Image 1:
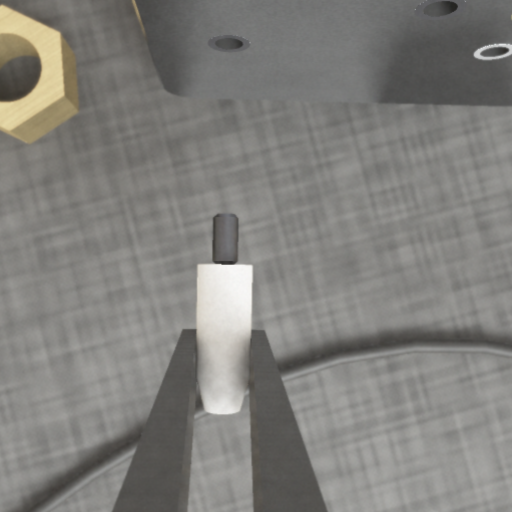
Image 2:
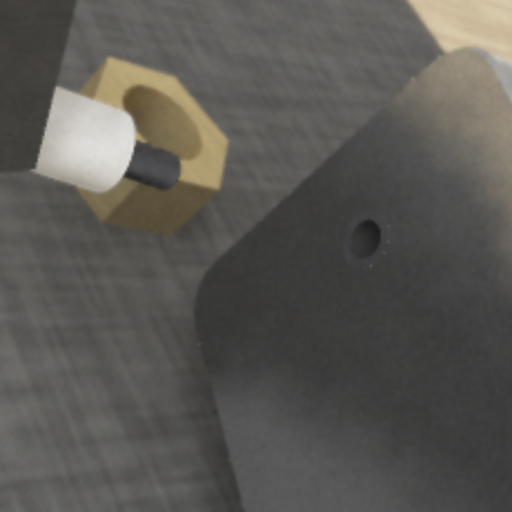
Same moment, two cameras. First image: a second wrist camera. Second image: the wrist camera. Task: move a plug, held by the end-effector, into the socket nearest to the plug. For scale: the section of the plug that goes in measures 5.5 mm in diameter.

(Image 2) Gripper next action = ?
It's lined up and straight, so push it straight in.
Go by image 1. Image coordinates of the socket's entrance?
[229, 43]
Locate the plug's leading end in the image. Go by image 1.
[225, 214]
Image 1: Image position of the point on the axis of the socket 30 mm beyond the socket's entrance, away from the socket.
[226, 179]
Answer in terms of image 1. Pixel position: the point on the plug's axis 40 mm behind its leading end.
[222, 401]
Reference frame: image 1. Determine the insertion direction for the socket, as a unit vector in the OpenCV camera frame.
[0.02, -1.00, 0.05]
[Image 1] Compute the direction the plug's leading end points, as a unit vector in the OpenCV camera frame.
[0.02, -1.00, 0.05]
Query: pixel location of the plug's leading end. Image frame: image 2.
[172, 173]
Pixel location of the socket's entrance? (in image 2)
[365, 239]
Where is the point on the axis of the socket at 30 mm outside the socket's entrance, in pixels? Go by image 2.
[214, 187]
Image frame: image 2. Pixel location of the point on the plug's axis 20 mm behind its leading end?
[53, 132]
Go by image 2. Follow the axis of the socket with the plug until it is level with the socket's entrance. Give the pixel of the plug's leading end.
[365, 239]
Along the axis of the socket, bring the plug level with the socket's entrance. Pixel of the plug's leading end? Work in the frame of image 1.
[228, 43]
